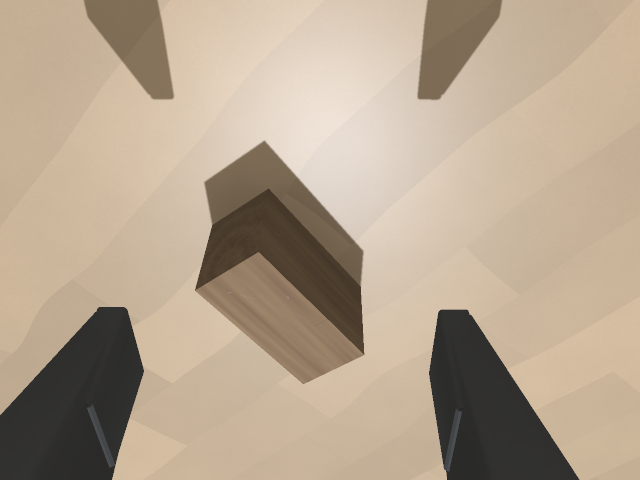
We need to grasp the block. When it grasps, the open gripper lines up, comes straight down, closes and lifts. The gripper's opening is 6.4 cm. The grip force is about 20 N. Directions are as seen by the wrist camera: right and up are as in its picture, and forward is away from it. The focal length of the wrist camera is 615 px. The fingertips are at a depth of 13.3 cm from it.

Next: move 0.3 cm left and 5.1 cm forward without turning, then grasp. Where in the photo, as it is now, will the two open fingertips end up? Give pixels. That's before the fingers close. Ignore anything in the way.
(178, 312) and (393, 314)

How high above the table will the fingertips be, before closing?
2.6 cm

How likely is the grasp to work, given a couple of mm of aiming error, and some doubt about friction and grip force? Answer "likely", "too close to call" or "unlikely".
likely
